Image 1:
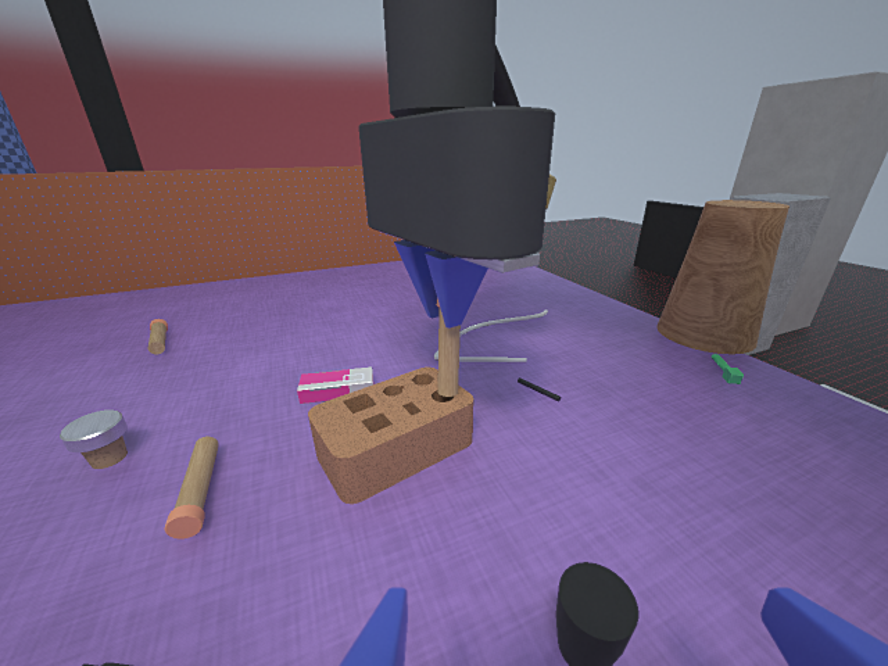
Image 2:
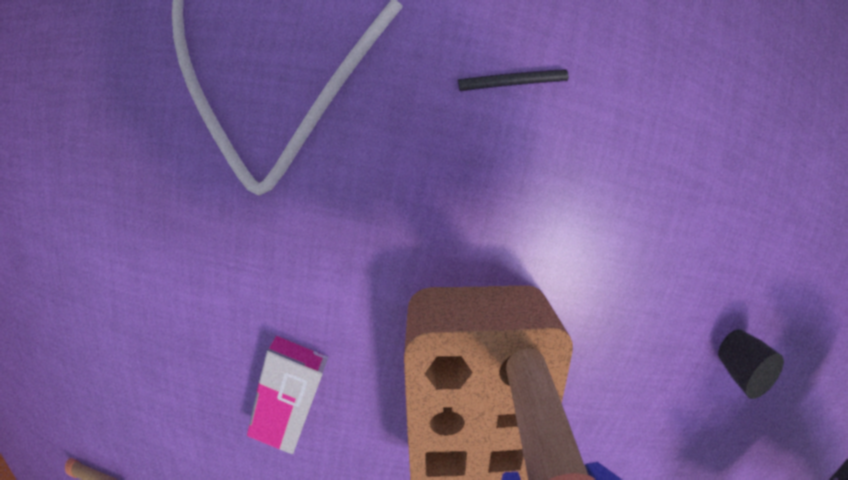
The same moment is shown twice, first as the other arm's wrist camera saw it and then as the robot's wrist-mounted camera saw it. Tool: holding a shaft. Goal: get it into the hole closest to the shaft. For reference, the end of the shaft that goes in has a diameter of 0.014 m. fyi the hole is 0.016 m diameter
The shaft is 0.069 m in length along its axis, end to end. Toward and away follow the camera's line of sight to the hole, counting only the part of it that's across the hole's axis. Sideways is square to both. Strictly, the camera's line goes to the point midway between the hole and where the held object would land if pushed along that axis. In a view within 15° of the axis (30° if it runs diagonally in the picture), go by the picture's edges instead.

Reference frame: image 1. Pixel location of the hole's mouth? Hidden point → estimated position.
(443, 395)

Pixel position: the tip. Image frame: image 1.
(447, 391)

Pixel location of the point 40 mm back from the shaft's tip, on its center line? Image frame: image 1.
(449, 337)

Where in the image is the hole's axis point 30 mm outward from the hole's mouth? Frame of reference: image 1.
(442, 357)

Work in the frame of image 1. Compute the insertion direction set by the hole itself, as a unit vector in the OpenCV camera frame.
[0.01, 0.90, 0.44]

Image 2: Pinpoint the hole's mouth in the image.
(520, 370)

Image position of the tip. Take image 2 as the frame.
(526, 366)

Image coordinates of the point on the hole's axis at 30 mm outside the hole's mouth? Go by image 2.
(540, 427)

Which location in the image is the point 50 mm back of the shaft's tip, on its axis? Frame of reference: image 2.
(554, 464)

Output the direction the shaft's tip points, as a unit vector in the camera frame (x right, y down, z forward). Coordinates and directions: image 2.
[0.08, -0.23, 0.97]

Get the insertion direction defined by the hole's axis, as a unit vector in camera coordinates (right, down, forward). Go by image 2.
[0.00, -0.32, 0.95]

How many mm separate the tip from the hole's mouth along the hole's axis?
2 mm

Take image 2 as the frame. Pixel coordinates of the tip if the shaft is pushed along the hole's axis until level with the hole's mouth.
(524, 362)

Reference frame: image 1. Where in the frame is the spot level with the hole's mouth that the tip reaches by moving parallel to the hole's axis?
(447, 394)

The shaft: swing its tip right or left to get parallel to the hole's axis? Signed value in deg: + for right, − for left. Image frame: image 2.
-2

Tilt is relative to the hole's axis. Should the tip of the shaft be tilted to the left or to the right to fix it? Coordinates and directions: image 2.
The tip should be tilted to the left.

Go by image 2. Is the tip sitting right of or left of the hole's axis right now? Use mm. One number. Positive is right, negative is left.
2

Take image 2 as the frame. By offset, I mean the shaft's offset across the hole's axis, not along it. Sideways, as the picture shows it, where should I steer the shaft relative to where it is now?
Further left

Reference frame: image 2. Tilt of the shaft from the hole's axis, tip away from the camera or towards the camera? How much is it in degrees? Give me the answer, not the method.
Away, 7 degrees

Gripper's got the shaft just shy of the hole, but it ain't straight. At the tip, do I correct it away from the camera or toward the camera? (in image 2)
Toward

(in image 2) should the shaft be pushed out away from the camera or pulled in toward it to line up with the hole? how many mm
pushed out away from the camera, 3 mm

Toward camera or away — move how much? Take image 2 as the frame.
3 mm away from the camera.

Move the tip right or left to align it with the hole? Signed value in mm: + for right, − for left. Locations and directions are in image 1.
-3

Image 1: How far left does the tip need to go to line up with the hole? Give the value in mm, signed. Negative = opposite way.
3
